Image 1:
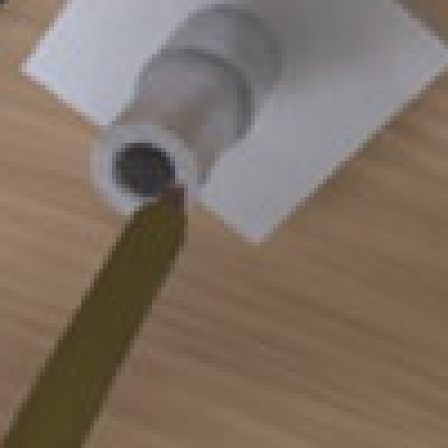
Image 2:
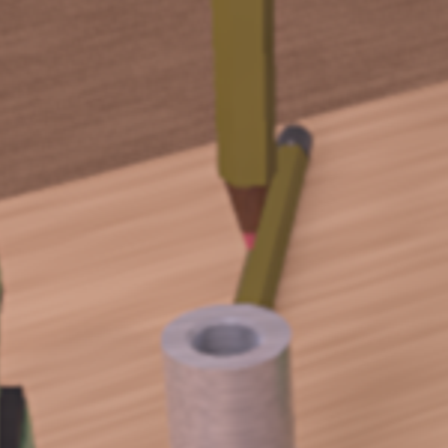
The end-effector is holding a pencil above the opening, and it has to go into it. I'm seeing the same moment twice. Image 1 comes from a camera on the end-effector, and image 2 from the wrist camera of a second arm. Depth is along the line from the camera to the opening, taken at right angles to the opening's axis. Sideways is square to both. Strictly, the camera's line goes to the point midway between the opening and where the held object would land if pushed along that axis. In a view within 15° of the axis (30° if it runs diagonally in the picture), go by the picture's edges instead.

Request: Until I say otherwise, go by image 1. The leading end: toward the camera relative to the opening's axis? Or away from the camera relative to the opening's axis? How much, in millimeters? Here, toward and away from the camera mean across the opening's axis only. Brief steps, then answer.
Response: Image 1: leading end at (183, 183), opening at (144, 173)
Image 2: leading end at (249, 248), opening at (225, 335)
Let g be the gap along the axis, d the offset away from image 1's camera, and s the offset to the right in image 1
s ≈ 6.6 mm
In image 1 it looks -2.1 mm out along the axis: 0.57 g + 0.82 d - 0.02 s = -2.1
In image 2 it looks 13.2 mm out along the axis: 0.87 g - 0.49 d + 0.1 s = 13.2
Solving: g = 9.4 mm, d = -8.9 mm
Answer: 8.9 mm toward
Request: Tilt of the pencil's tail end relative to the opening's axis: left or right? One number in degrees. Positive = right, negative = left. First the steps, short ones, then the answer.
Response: Leading end at (183, 183)
50 mm back along its center line: (79, 375)
If it were straight, that would be at (71, 369)
The difference has a component of 9.8 px right
At about 7.66 px/mm, that's 9.8 / 7.66 = 1.3 mm
Its tail end leans asin(1.3 / 50) = 1° that way, so its leading end points left
Answer: 1
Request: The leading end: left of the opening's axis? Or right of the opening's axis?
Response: right
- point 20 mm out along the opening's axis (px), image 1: (104, 231)
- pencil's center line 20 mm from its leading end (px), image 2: (246, 129)
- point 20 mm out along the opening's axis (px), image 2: (218, 218)
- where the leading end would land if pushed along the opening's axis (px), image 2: (252, 302)
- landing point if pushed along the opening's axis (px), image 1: (200, 157)
